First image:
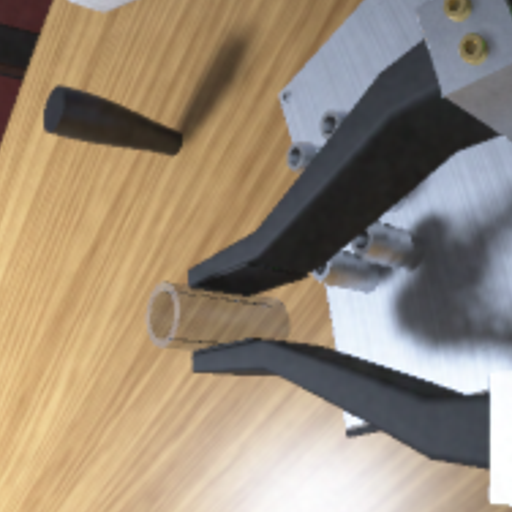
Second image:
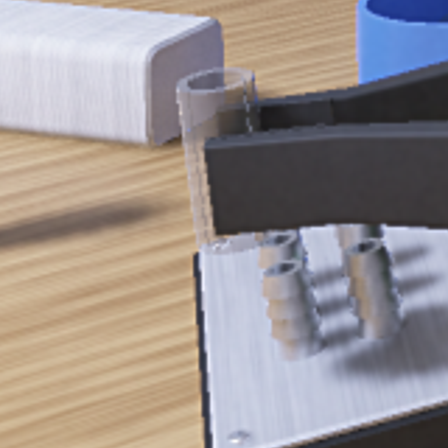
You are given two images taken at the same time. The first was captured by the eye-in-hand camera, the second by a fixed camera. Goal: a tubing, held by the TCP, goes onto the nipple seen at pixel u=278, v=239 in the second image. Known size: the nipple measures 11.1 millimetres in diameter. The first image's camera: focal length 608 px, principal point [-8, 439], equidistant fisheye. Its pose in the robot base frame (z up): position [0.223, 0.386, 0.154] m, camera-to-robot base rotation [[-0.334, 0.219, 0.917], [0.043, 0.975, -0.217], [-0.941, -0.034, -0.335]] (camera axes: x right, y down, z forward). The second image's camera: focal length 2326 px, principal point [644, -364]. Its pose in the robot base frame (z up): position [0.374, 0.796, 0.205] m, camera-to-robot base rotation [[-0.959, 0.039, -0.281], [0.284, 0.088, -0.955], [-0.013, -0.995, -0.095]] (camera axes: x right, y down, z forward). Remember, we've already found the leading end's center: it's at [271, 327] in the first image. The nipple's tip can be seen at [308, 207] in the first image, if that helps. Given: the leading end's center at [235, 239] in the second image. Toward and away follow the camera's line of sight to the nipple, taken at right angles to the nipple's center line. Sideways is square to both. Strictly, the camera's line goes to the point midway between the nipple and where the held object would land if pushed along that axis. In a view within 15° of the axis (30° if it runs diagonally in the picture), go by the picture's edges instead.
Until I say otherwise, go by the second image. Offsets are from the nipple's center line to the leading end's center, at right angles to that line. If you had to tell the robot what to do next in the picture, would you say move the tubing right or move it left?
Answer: I'd say move it right.
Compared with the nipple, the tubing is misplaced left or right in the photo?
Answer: Left
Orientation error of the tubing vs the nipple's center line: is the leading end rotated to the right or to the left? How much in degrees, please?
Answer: left, 5.0 degrees
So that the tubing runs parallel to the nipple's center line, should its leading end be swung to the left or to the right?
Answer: right
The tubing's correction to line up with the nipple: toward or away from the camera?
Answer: Away
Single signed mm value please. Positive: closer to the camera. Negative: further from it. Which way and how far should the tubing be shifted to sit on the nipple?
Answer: -34.3
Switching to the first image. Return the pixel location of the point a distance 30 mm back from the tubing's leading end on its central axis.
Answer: [176, 316]
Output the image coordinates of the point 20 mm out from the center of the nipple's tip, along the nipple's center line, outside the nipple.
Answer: [250, 194]
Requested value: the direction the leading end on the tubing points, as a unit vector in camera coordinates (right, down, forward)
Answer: [0.97, 0.00, 0.25]
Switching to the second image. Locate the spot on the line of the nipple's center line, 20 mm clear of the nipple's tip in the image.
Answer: [259, 154]
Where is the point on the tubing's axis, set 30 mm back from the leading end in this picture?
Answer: [217, 98]
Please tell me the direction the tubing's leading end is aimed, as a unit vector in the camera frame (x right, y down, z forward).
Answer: [0.10, 0.99, 0.13]
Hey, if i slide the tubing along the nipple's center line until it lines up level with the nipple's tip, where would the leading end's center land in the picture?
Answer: [250, 307]
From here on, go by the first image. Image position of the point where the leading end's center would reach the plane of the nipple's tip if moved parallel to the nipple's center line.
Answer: [313, 332]
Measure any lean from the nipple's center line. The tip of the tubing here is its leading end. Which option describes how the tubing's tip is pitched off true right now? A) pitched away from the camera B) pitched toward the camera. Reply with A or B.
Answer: A
